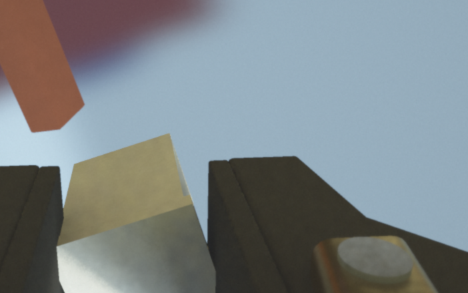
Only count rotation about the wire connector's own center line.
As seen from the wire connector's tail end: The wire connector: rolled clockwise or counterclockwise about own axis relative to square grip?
Counterclockwise
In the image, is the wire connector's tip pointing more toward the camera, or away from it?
Away
